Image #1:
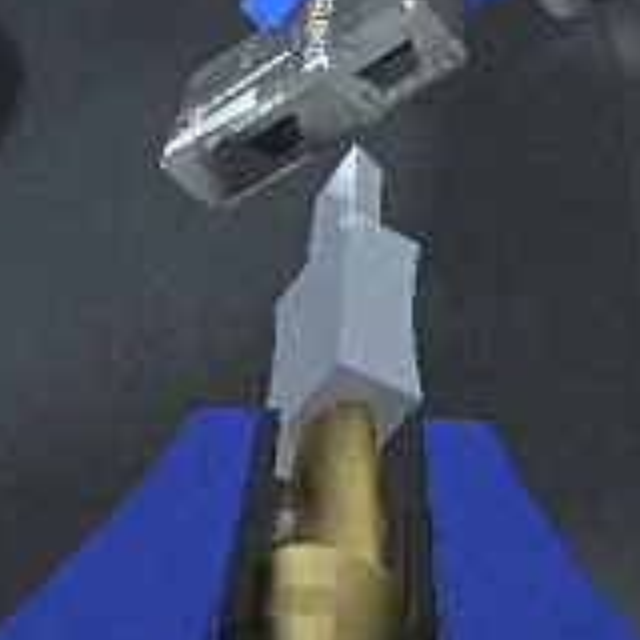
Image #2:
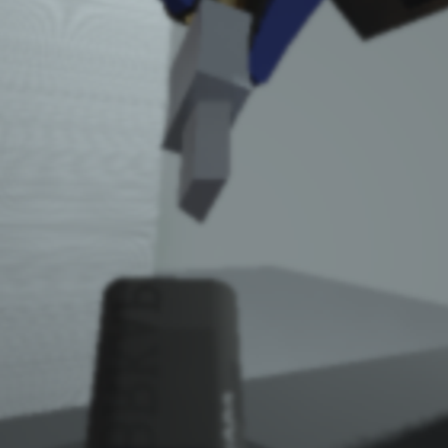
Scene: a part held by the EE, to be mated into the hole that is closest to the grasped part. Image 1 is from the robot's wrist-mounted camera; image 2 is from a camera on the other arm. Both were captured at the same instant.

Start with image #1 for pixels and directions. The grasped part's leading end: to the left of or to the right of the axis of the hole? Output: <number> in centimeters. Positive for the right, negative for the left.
-0.36
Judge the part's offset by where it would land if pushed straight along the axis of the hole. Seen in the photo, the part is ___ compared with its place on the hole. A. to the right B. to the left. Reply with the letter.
B
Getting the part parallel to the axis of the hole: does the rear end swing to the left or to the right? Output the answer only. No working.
Left
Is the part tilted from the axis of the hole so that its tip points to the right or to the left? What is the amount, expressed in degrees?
Left, 2 degrees
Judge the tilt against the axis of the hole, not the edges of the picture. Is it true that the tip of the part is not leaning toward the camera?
Yes
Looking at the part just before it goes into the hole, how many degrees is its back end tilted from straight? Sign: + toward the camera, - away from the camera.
+6°
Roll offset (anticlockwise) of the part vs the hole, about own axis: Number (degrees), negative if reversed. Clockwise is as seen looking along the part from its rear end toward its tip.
+19
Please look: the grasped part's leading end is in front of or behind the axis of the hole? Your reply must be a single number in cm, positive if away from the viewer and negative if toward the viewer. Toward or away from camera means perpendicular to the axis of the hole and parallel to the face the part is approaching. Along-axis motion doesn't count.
-0.18
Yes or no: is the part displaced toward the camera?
Yes
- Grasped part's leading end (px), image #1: (352, 177)
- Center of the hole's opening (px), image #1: (392, 68)
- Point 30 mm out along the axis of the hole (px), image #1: (378, 221)
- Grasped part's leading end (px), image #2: (200, 198)
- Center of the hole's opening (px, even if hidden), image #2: (168, 326)
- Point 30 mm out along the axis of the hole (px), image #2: (172, 167)
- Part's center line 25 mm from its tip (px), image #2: (206, 87)
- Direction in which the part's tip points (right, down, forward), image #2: [-0.05, 0.74, -0.68]
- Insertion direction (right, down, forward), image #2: [0.00, 0.67, -0.74]
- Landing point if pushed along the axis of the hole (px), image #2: (201, 335)
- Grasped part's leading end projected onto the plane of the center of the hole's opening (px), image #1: (367, 55)
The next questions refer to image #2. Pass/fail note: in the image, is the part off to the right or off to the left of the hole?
Off to the right
